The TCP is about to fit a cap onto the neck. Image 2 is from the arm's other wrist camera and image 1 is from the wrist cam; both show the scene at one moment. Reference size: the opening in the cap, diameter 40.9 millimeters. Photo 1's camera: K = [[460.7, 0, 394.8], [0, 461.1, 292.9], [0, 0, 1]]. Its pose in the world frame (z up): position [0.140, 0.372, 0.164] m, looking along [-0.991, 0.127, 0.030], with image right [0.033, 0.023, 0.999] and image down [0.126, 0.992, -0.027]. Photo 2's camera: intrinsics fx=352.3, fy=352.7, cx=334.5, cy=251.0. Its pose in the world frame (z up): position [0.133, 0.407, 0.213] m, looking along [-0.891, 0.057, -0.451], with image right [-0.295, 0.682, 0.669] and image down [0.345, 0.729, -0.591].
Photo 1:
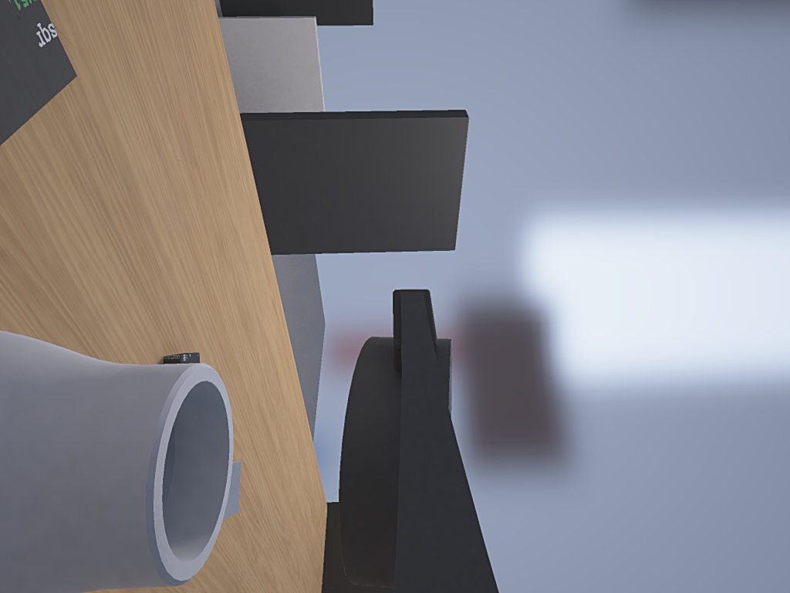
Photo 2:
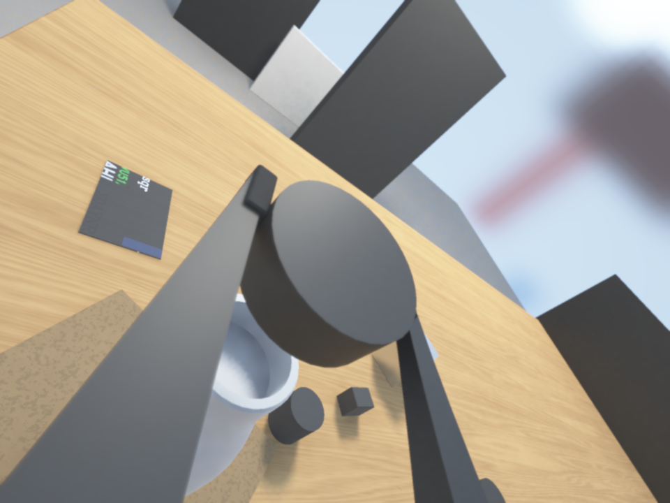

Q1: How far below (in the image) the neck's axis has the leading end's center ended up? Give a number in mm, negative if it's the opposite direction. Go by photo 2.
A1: -2

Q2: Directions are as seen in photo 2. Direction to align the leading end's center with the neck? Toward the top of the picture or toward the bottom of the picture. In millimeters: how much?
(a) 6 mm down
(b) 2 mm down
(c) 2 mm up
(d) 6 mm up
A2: b

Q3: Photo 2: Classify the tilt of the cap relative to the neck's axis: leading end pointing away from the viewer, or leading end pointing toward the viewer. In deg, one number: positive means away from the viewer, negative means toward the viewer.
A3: 10

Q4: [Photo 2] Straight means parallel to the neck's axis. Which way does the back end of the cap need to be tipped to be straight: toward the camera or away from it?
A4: The back end needs to be tipped away from the camera.

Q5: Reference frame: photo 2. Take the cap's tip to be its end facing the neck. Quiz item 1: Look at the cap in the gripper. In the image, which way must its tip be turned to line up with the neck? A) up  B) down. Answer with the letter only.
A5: B
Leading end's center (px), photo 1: [367, 450]
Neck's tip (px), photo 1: [201, 465]
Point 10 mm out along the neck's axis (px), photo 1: [252, 463]
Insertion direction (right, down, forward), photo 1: [-1.00, 0.03, -0.03]
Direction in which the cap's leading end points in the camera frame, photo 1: [-0.99, -0.02, 0.14]
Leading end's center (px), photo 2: [313, 284]
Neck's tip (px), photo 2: [249, 346]
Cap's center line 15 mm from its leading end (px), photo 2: [349, 257]
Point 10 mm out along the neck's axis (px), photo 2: [268, 330]
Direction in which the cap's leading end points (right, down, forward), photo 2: [-0.62, 0.51, 0.59]
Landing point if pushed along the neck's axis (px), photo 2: [247, 341]
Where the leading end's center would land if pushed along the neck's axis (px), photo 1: [202, 456]
